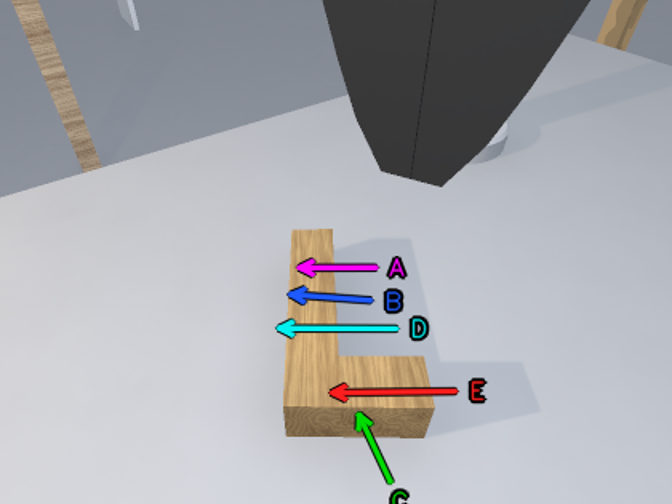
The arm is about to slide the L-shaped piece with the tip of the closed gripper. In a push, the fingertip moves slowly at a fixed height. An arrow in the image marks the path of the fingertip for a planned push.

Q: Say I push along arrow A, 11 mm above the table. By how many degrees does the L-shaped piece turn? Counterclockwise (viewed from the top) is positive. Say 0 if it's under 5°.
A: 25
